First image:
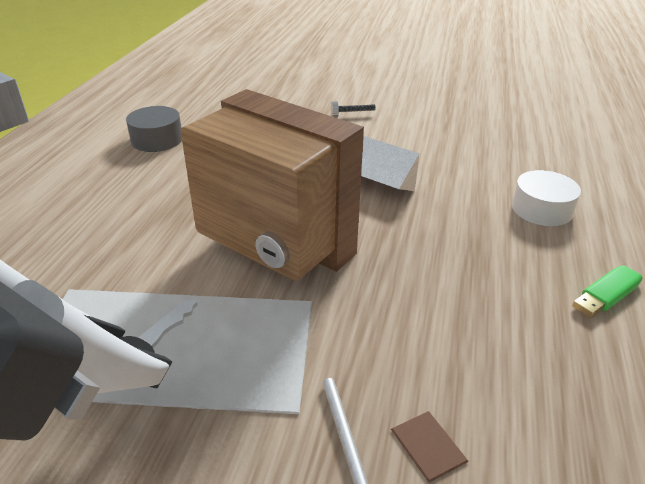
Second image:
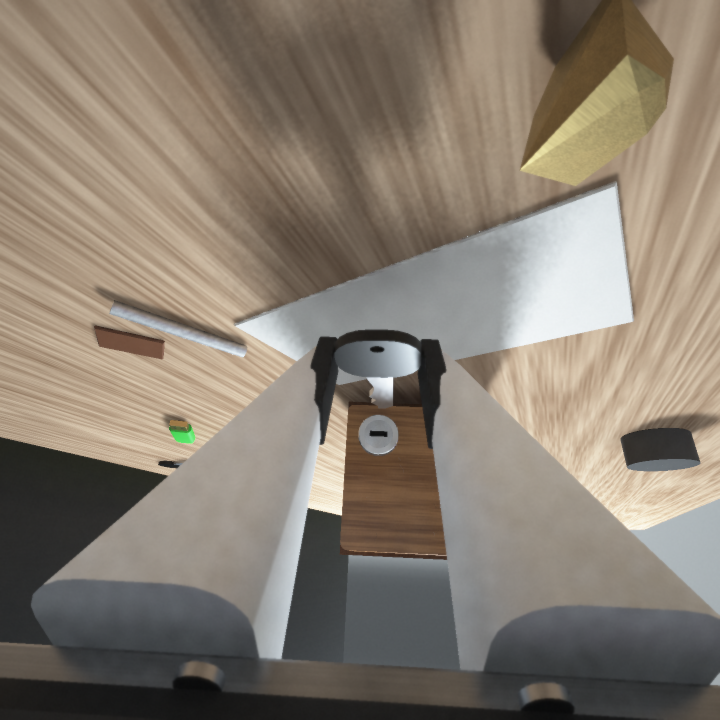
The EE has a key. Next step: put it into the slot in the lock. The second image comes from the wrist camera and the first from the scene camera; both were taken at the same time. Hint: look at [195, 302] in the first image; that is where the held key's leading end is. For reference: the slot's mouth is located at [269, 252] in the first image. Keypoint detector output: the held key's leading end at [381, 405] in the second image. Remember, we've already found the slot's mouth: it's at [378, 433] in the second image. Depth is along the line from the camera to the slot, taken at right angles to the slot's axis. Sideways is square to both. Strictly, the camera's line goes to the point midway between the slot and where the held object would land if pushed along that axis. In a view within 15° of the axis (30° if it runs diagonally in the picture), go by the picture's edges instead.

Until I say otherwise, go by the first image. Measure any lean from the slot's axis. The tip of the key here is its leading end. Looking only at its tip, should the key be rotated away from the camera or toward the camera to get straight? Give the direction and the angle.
Toward the camera, 2°
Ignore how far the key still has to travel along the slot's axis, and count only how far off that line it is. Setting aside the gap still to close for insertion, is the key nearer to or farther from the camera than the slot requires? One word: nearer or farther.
nearer
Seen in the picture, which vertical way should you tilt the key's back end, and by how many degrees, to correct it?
Up, 2°
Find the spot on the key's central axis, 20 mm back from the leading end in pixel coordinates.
[164, 327]
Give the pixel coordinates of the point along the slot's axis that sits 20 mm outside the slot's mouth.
[244, 271]
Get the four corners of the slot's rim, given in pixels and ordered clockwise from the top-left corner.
[262, 247], [275, 253], [275, 257], [263, 251]
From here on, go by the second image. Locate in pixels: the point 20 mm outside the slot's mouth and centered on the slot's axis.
[379, 422]
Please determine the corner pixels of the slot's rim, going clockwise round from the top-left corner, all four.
[369, 430], [387, 431], [387, 436], [369, 436]
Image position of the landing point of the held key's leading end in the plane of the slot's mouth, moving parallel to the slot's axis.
[378, 441]
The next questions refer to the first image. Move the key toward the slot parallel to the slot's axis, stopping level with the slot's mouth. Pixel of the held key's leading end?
[269, 246]
